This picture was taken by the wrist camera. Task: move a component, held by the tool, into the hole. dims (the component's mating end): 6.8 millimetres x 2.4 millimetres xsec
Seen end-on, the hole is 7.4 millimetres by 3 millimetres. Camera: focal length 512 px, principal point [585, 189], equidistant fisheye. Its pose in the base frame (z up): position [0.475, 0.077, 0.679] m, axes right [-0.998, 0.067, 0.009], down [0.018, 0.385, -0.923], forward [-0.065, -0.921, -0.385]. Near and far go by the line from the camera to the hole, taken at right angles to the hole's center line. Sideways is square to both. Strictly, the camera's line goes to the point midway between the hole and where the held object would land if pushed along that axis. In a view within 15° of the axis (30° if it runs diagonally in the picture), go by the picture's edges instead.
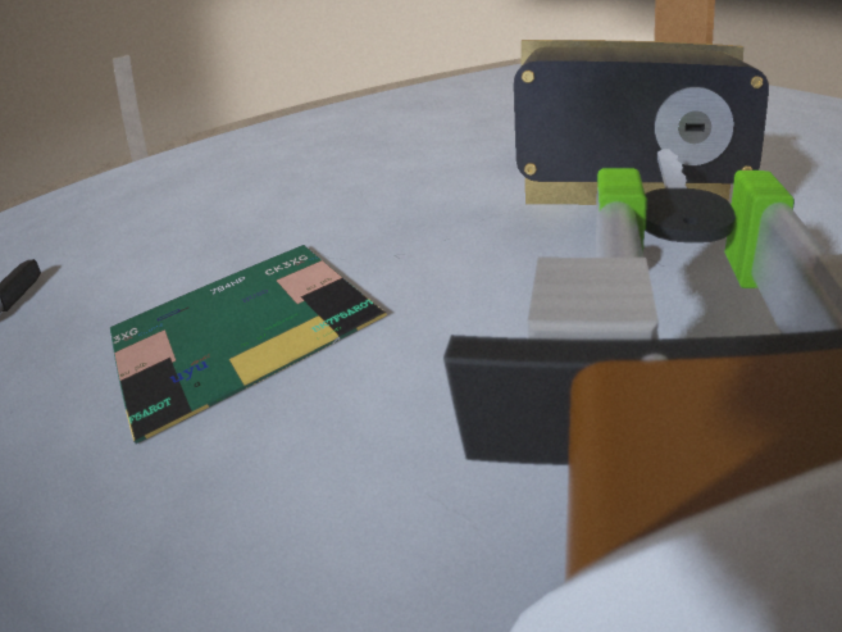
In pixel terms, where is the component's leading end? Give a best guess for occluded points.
[666, 152]
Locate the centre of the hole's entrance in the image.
[694, 127]
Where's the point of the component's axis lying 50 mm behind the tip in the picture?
[687, 219]
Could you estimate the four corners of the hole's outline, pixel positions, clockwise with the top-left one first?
[685, 123], [704, 123], [704, 131], [684, 131]
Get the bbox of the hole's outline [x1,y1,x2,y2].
[684, 123, 704, 131]
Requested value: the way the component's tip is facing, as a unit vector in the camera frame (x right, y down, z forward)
[0.03, -0.41, 0.91]
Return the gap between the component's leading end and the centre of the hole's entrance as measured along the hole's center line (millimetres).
13.7 mm
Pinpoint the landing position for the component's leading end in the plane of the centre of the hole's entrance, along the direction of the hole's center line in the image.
[661, 140]
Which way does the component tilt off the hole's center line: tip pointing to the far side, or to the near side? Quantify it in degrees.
0 degrees
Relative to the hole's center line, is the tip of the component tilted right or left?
Right
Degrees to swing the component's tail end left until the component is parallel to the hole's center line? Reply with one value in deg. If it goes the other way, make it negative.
-2
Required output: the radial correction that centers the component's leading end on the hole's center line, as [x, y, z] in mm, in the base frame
[-12.4, 0.9, 5.4]
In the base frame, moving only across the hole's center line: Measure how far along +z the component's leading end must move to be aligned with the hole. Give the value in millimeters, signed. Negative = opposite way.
5.4
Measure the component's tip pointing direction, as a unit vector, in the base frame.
[-0.10, -0.99, 0.02]
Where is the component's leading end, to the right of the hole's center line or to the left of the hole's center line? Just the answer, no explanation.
Left
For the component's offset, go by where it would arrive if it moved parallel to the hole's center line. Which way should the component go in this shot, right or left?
It should go right.
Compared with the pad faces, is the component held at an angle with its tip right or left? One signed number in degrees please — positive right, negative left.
2
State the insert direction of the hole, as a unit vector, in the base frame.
[-0.07, -1.00, 0.00]
